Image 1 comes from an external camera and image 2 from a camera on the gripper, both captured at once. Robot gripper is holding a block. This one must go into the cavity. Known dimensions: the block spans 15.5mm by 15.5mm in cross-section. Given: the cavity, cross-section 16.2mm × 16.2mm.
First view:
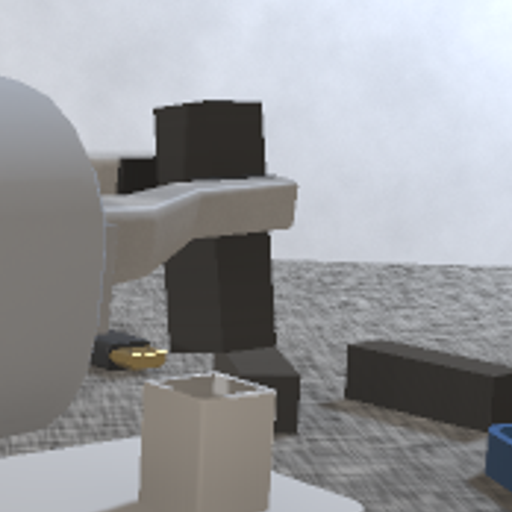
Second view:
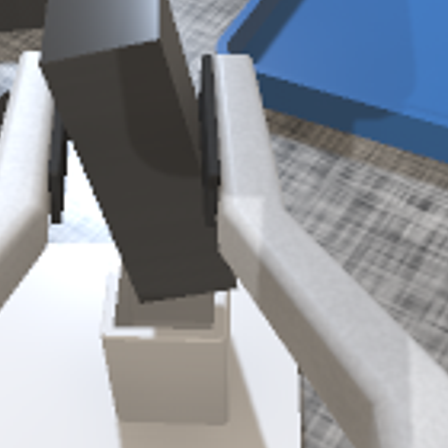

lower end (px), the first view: x=223, y=349
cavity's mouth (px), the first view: x=209, y=385
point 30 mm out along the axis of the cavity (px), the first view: x=217, y=241
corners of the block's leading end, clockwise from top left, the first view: x=169, y=353, x=223, y=346, x=276, y=346, x=223, y=353
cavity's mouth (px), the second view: x=166, y=287
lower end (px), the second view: x=187, y=258
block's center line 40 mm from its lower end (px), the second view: x=120, y=70
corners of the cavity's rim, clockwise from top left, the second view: x=122, y=249, x=216, y=250, x=213, y=329, x=113, y=327
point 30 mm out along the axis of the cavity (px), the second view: x=152, y=161
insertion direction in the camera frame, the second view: [0.09, 0.73, 0.67]
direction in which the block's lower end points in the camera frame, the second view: [0.26, 0.72, 0.64]
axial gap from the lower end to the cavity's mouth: 8.3 mm
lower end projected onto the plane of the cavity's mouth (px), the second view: x=189, y=289
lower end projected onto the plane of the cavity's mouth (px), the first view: x=221, y=389

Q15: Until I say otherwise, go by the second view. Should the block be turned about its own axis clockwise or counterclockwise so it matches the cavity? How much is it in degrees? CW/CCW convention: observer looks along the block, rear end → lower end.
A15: clockwise, 4°

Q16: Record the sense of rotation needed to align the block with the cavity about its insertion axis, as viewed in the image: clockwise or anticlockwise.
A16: clockwise

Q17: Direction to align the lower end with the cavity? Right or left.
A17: left

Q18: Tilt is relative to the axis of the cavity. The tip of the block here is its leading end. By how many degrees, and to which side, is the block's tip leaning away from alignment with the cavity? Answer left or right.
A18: 10 degrees, right

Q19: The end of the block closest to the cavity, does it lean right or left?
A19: It leans right.

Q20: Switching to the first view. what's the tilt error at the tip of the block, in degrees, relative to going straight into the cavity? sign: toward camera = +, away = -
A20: +7°

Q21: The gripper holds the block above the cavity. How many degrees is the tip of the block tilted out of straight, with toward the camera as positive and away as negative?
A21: +7°

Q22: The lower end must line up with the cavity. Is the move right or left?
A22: left

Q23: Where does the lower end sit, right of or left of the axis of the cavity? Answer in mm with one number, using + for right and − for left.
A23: 2.4
